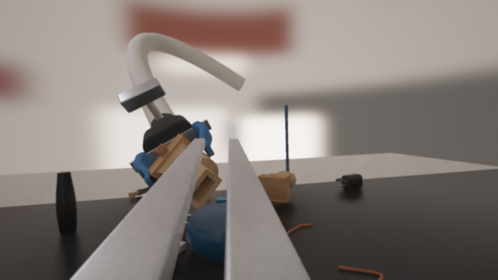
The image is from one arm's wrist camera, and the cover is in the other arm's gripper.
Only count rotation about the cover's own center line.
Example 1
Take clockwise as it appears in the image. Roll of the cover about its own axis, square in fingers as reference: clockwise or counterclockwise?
Counterclockwise
